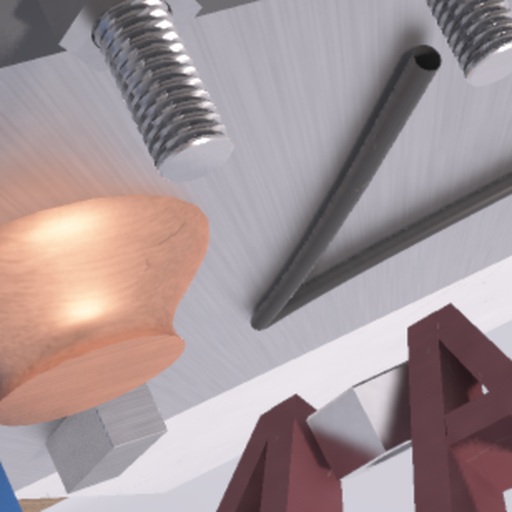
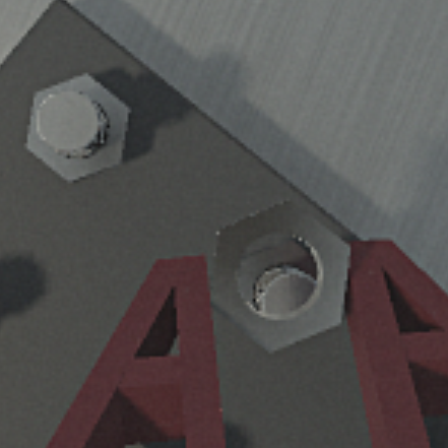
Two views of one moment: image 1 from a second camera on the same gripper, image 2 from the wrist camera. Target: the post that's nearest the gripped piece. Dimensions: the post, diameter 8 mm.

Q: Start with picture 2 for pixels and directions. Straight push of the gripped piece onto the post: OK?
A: No. Move the gripped piece 4.0 mm right and 5.3 mm down in the image. Then push it straight on.
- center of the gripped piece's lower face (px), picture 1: (371, 387)
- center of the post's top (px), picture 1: (197, 161)
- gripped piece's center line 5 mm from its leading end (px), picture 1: (395, 432)
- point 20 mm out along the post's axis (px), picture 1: (285, 343)
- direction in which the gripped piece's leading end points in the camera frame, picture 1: [-0.46, -0.88, 0.09]
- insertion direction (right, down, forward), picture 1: [-0.44, -0.89, 0.10]
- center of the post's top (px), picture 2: (293, 304)
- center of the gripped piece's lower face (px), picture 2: (276, 273)
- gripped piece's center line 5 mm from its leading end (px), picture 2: (279, 275)
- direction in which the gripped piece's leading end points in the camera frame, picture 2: [0.00, 0.07, 1.00]
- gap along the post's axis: 26.9 mm
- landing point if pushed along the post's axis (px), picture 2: (261, 260)
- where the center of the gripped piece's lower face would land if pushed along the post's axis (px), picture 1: (256, 150)

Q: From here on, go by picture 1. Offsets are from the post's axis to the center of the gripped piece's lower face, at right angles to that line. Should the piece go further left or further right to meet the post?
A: left
